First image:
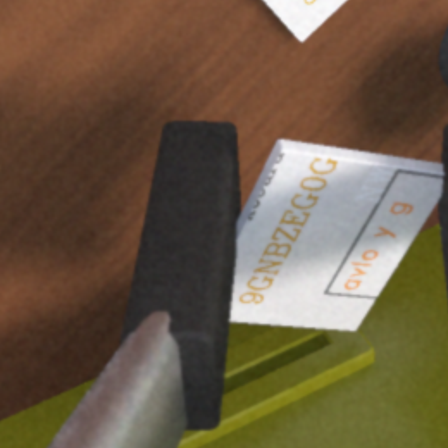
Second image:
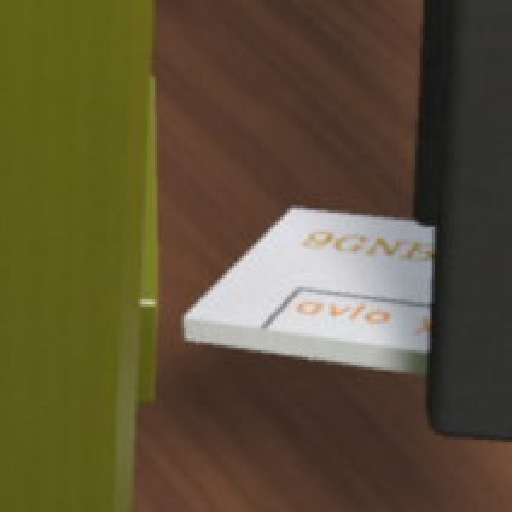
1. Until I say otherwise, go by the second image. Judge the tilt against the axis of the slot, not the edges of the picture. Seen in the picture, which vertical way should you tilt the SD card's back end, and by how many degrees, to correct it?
Up, 5°
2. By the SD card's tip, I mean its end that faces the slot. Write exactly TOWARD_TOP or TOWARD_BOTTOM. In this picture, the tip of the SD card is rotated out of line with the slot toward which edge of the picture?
TOWARD_TOP
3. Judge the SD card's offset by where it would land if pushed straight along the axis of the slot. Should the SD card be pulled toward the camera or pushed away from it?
pushed
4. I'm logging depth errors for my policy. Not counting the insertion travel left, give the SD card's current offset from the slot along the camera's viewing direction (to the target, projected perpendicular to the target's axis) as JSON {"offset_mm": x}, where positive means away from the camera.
{"offset_mm": -4.0}
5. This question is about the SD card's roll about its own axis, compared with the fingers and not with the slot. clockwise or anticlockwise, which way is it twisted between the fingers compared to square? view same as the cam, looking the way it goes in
anticlockwise
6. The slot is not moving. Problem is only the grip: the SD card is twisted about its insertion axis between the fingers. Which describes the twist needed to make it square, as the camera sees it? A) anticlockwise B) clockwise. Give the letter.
B
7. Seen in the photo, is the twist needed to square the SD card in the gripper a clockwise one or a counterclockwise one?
It's a clockwise twist.
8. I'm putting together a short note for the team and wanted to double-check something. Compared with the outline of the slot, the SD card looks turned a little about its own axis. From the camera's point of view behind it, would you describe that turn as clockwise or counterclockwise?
Clockwise
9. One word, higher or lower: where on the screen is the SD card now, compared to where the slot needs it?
lower
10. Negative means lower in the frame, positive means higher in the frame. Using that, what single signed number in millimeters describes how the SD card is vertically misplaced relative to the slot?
-3.4 mm
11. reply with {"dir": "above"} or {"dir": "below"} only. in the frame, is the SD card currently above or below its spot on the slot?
{"dir": "below"}
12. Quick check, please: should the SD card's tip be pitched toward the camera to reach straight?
Yes
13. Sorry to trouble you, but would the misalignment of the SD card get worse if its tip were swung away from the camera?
Yes
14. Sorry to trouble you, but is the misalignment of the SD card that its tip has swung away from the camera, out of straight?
Yes
